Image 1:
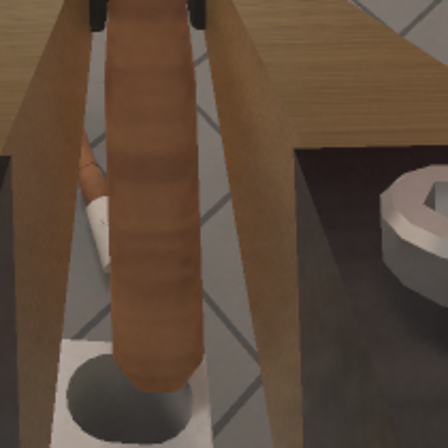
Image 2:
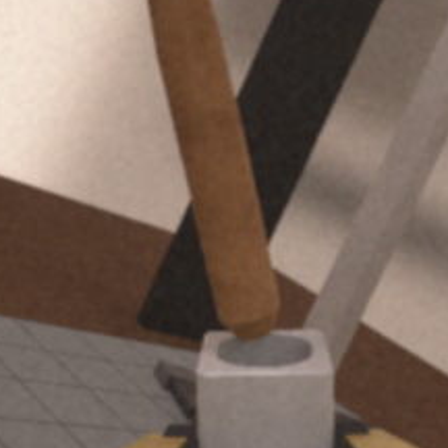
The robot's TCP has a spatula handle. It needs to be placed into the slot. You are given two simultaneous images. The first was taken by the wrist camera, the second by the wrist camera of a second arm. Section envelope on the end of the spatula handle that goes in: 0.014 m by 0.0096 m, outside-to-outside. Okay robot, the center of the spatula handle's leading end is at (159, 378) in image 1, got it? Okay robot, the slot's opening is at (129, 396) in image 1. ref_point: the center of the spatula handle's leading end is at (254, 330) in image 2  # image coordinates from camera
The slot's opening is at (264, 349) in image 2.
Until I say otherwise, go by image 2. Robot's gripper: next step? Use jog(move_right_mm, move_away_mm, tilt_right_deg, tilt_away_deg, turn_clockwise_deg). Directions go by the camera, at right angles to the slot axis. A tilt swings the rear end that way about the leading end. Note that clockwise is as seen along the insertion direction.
jog(1.5, -4.3, 11, 5, -3)
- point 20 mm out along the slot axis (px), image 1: (137, 281)
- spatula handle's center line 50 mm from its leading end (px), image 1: (148, 48)
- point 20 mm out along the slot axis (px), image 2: (262, 222)
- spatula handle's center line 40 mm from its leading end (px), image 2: (197, 82)
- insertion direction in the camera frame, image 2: [0.02, 0.99, 0.16]
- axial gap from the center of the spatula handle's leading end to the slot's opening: 1.9 mm
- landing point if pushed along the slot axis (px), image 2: (255, 342)
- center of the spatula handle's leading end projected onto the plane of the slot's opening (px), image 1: (158, 389)

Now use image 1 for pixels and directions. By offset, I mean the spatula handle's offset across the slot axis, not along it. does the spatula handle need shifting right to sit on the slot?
no

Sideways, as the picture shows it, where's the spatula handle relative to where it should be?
Too far right

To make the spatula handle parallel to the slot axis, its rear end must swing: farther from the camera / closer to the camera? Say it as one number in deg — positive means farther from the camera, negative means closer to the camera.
-11

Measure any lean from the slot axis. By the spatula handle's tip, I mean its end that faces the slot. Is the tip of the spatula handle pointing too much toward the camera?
Yes
